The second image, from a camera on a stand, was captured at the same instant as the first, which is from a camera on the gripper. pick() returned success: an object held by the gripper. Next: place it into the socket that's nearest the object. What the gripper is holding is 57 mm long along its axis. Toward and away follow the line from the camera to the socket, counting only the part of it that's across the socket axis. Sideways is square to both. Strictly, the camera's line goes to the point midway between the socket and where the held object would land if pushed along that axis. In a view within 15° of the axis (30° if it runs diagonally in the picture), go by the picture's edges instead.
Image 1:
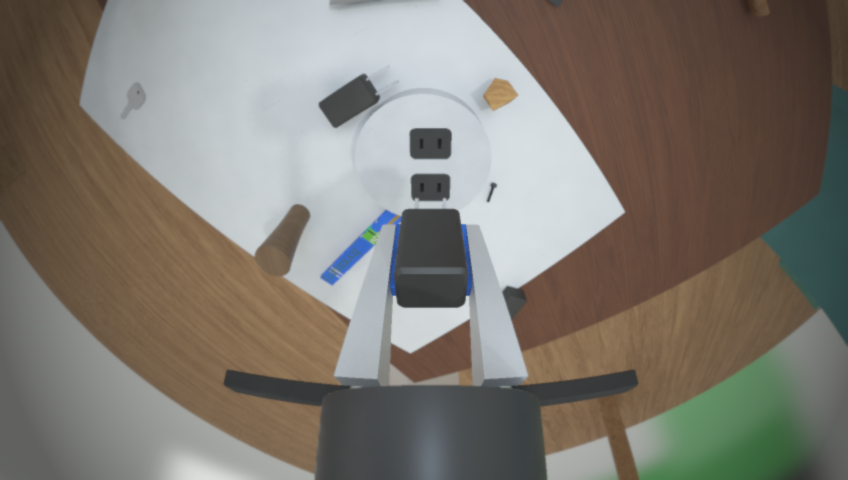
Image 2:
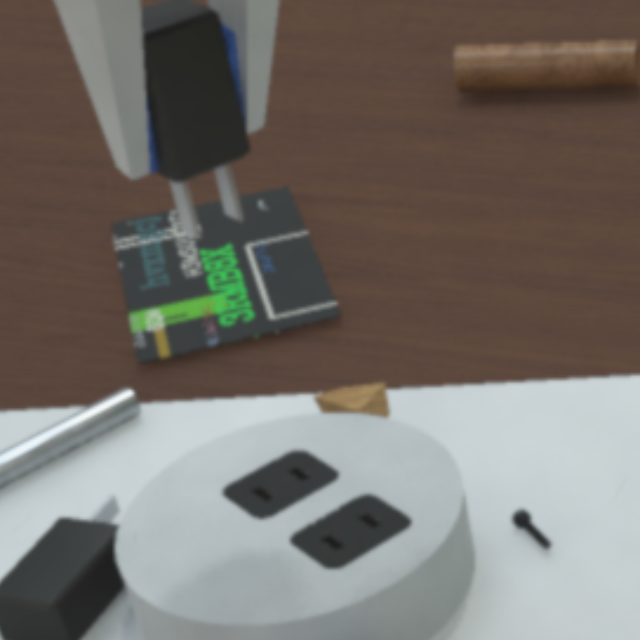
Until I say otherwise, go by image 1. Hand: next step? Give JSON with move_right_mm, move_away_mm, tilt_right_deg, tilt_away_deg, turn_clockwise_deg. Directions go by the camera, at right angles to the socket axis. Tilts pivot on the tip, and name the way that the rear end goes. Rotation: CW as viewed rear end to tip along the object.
{"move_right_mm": 0.0, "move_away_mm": 0.2, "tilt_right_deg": 0, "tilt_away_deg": 0, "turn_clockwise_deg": 0}
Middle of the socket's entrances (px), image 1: (430, 144)
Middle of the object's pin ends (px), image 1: (430, 203)
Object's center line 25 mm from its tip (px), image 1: (430, 235)
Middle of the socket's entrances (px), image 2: (280, 483)
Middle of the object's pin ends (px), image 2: (213, 226)
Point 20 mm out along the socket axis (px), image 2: (266, 427)
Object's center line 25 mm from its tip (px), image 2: (191, 137)
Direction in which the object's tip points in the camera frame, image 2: [0.05, 0.81, 0.59]
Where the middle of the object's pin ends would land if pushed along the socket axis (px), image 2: (280, 483)
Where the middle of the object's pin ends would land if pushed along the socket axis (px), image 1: (430, 143)
